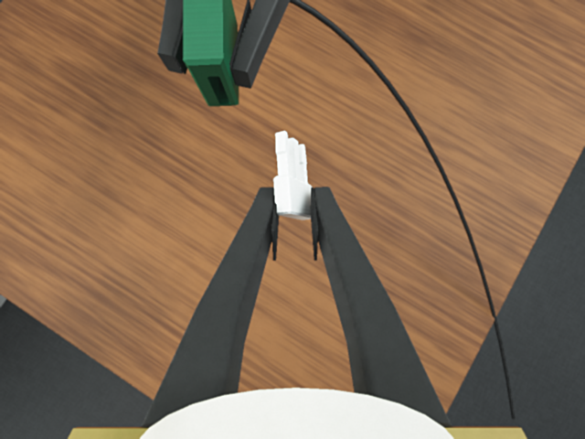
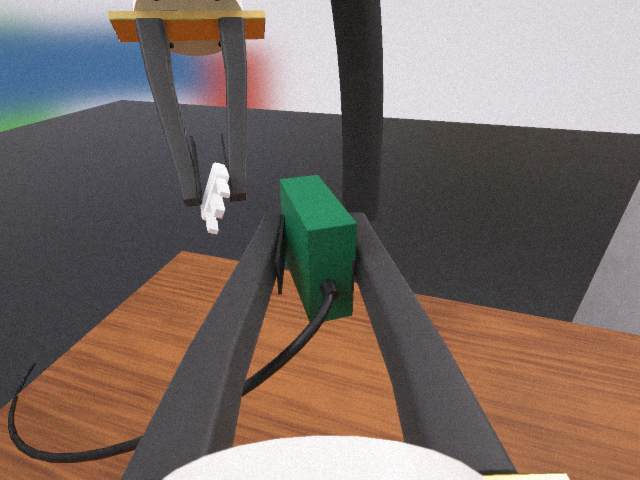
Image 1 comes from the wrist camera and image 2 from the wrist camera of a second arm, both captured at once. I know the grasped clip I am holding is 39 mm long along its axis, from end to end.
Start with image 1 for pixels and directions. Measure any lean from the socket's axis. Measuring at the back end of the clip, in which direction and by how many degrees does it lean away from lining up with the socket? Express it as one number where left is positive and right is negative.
-2°
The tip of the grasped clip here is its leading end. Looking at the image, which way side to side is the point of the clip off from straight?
Left
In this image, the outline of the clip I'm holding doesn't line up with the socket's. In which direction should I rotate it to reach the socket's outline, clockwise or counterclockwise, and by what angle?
Clockwise, 24°.
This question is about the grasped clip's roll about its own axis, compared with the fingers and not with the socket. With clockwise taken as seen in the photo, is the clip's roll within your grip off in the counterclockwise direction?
Yes
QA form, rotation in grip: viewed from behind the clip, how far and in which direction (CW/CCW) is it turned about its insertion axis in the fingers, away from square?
24° CCW
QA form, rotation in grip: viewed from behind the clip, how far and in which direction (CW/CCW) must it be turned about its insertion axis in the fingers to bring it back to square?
24° CW
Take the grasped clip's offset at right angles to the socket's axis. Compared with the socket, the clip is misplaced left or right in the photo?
Right
